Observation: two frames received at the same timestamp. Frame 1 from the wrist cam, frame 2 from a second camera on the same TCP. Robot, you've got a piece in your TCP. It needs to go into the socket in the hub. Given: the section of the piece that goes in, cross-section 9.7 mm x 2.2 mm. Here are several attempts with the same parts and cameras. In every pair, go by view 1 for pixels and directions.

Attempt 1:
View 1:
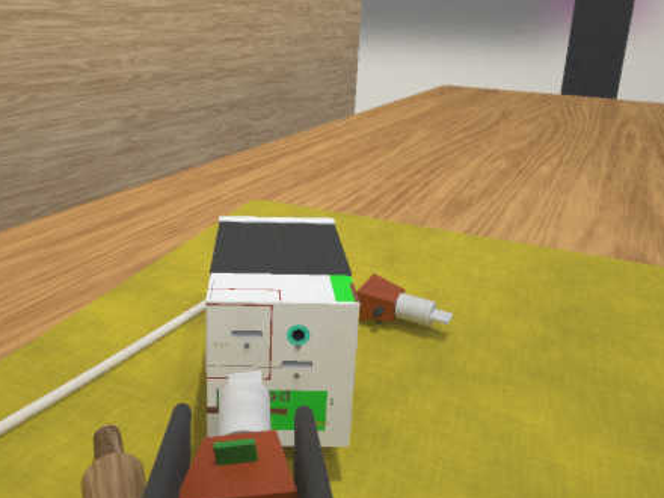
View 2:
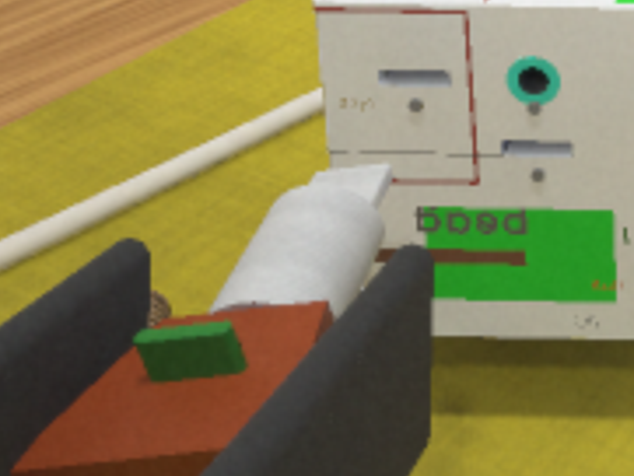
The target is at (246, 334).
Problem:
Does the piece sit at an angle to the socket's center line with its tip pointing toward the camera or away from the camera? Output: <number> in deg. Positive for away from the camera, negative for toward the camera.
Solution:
-5
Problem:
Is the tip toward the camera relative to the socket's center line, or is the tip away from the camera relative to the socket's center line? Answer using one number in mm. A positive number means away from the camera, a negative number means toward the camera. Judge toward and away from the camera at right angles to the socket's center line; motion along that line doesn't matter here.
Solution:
-0.1
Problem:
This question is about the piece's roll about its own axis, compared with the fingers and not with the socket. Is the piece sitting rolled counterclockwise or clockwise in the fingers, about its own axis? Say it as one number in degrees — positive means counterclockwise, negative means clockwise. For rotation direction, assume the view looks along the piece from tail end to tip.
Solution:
9
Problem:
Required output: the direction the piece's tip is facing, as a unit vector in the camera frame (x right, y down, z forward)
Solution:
[0.00, -0.34, 0.94]

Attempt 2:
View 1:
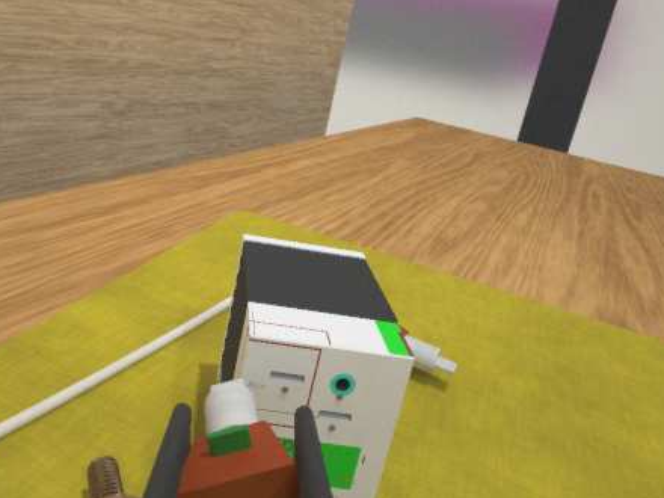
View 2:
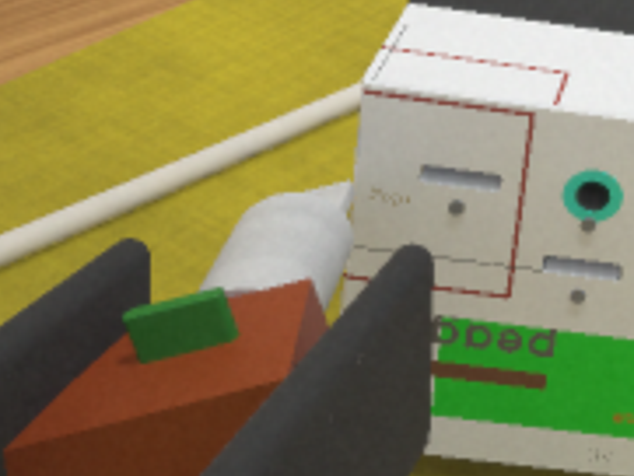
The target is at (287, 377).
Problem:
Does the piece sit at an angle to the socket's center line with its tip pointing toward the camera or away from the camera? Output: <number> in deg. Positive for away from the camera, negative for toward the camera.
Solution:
3
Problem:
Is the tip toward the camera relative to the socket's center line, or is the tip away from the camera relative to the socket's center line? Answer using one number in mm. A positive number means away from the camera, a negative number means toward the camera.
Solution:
0.1
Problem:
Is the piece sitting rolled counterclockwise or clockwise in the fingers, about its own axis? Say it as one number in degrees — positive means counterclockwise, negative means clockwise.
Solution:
13
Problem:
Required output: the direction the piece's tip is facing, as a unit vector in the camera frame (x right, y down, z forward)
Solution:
[-0.12, -0.20, 0.97]

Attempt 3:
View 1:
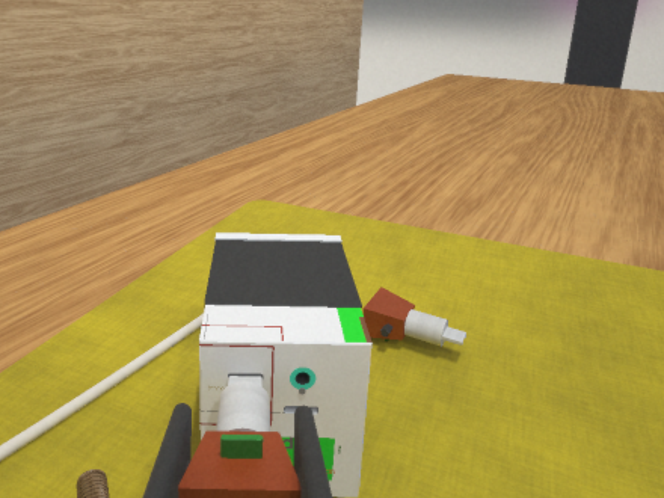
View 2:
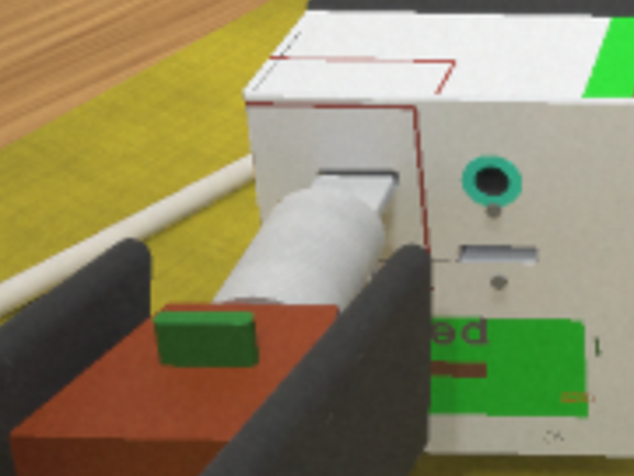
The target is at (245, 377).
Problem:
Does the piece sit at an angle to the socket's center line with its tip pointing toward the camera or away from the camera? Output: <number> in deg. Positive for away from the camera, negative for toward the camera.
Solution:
0
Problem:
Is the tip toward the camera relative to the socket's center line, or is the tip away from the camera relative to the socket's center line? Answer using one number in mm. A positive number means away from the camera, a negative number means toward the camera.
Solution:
0.0
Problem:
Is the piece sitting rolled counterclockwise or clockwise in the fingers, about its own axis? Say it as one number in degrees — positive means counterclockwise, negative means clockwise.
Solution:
0
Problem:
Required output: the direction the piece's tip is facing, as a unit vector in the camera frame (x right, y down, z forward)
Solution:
[0.01, -0.28, 0.96]

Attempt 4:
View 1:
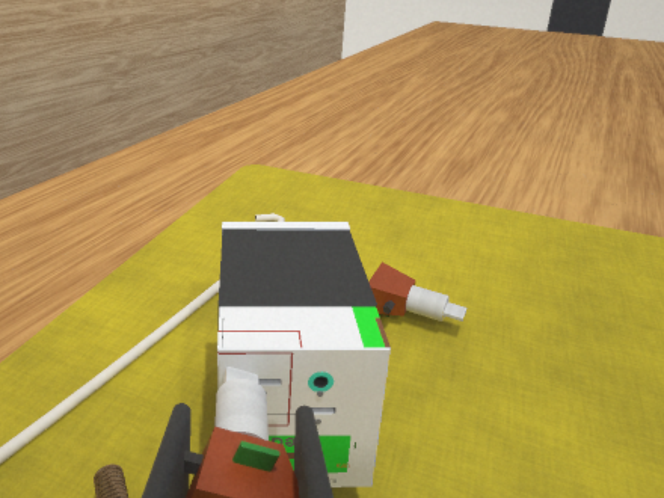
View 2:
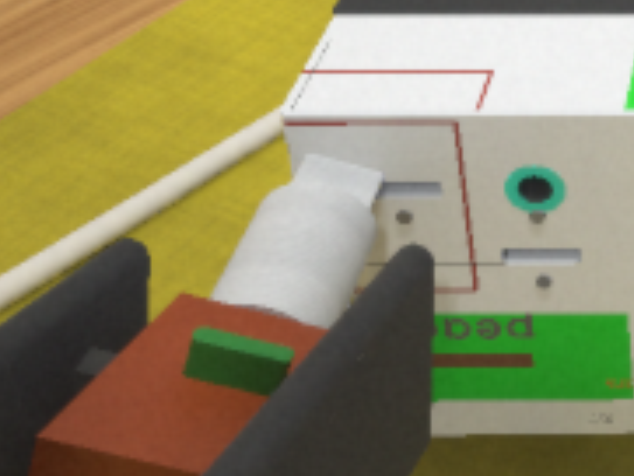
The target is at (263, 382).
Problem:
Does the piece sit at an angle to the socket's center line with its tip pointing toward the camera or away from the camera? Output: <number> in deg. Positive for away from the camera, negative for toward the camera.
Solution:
0
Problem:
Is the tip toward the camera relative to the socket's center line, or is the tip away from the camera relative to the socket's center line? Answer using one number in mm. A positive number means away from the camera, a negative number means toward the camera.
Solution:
-3.8
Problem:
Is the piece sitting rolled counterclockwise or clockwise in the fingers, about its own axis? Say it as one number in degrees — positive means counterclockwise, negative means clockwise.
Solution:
-20
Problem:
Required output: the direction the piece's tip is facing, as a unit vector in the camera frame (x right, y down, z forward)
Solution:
[-0.03, -0.38, 0.93]
